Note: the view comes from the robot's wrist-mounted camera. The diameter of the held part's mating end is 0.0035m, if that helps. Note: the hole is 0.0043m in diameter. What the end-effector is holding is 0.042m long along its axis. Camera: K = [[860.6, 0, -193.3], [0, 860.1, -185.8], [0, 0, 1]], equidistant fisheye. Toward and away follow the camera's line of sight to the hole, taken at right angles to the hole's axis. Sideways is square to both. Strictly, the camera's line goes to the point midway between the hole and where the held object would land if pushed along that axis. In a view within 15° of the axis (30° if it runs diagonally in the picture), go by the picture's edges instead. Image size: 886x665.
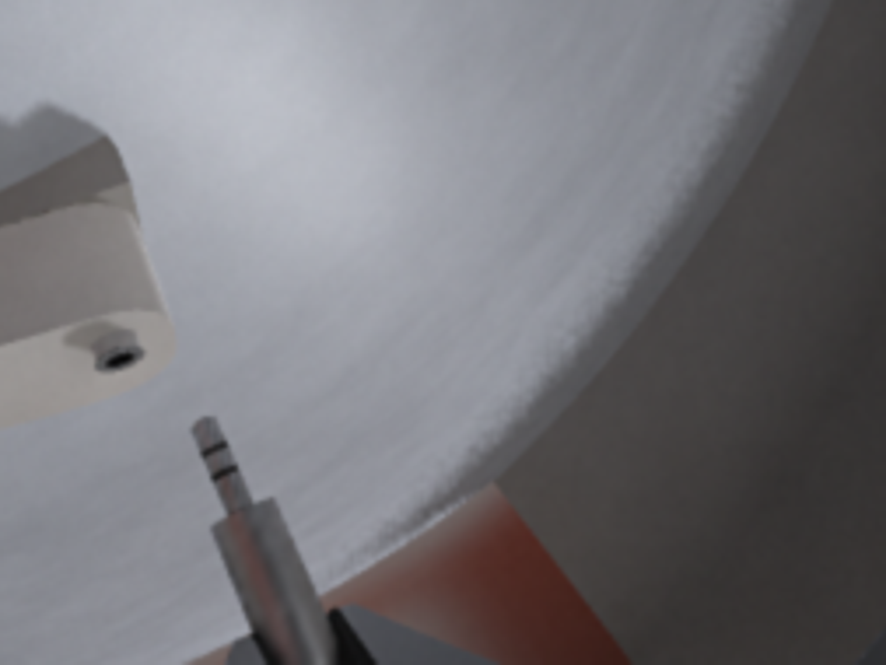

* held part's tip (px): (201, 420)
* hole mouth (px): (119, 359)
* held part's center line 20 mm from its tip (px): (259, 554)
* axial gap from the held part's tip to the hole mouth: 16.4 mm
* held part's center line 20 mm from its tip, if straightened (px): (245, 558)
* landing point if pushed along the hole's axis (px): (167, 319)
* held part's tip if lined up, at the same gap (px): (148, 458)
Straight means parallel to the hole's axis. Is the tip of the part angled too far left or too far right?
Too far left
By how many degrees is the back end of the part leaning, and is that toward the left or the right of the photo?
5.0°, toward the right.
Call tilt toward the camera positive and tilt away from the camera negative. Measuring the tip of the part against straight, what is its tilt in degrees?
+5.0°
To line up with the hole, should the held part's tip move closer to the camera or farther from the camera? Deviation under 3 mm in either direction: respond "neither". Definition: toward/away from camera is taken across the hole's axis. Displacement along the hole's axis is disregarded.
farther
